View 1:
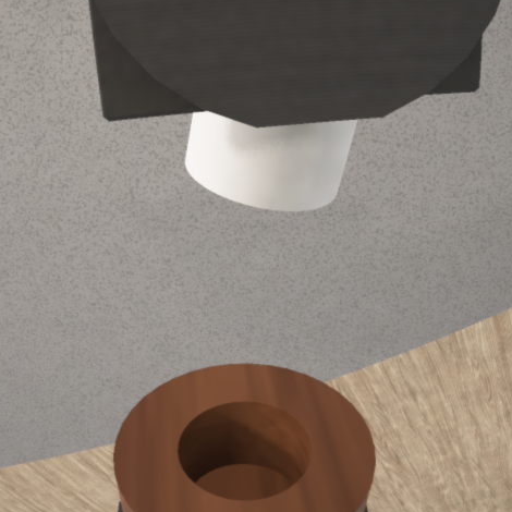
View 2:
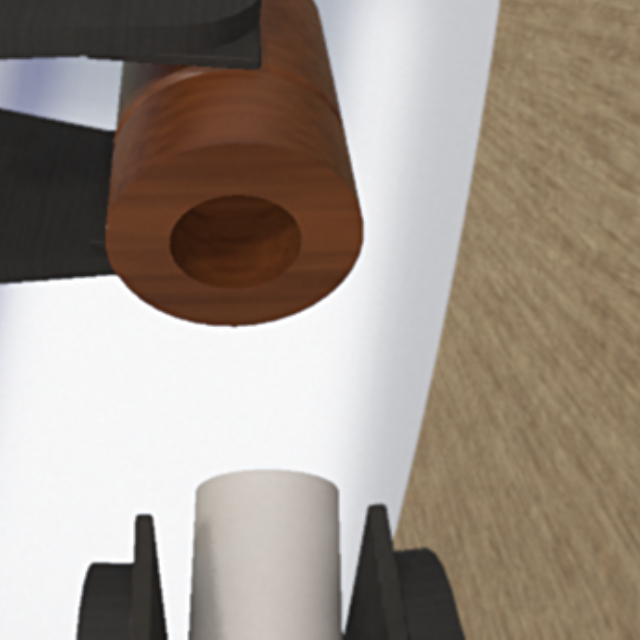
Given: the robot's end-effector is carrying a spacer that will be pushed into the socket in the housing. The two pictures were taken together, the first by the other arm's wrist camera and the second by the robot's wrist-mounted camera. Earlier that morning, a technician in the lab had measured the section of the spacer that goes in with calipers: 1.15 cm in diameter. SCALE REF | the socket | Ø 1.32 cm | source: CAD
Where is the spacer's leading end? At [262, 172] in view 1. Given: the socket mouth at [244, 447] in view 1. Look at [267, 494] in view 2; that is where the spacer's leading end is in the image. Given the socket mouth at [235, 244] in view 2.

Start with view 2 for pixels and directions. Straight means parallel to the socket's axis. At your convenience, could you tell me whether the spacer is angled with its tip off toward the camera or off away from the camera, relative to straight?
Toward
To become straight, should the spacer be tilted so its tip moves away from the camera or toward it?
It should be tilted so its tip moves away from the camera.
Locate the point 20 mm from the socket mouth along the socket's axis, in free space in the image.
[244, 405]
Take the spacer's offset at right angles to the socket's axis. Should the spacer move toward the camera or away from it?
toward
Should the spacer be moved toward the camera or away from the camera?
toward the camera
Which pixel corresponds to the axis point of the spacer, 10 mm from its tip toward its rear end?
[265, 611]
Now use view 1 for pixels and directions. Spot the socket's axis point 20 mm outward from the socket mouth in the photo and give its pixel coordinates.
[248, 279]
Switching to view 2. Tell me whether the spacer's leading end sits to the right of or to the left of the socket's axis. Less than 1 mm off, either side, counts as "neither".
right
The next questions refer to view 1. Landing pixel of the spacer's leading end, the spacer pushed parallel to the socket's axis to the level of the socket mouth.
[254, 435]
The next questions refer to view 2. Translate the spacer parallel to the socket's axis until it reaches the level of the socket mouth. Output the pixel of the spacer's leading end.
[249, 251]
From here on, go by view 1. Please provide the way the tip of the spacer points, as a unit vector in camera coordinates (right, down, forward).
[-0.17, 0.89, 0.43]
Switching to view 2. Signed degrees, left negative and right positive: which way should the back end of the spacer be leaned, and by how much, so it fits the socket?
+4°
